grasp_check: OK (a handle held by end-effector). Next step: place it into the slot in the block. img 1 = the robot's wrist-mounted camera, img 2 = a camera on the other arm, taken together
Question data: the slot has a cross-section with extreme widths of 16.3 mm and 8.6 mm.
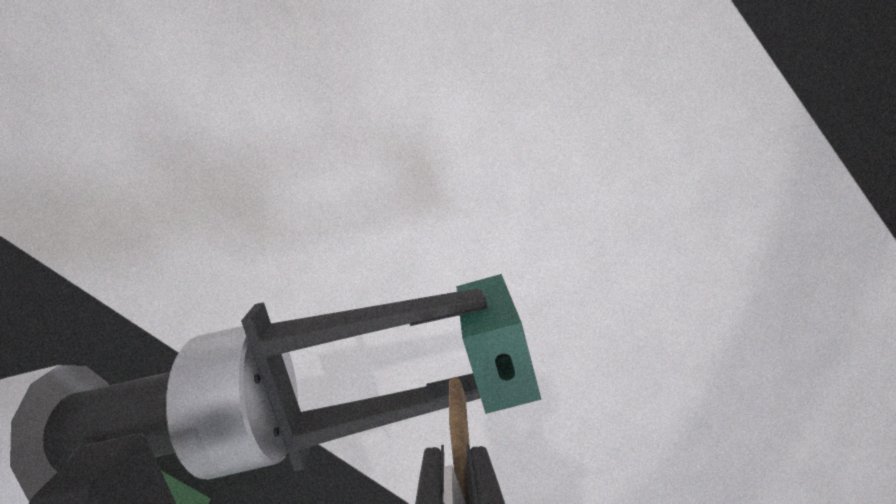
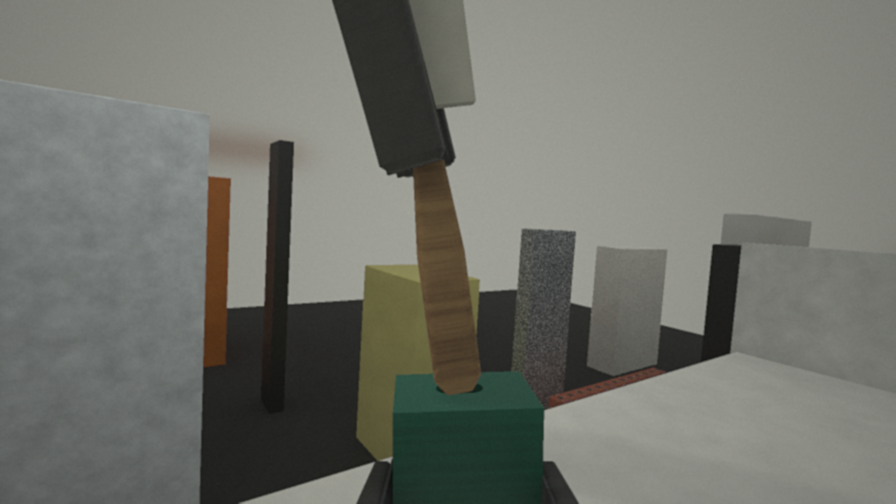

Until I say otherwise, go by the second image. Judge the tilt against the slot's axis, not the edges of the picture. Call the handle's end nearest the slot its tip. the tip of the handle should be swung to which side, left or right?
left
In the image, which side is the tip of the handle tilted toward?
Right
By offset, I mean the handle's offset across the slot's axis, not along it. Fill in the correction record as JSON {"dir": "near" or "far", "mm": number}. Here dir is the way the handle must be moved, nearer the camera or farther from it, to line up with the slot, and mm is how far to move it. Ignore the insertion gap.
{"dir": "far", "mm": 25.3}
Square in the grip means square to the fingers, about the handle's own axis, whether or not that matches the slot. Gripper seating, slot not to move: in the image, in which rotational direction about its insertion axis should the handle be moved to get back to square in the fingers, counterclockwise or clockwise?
Clockwise
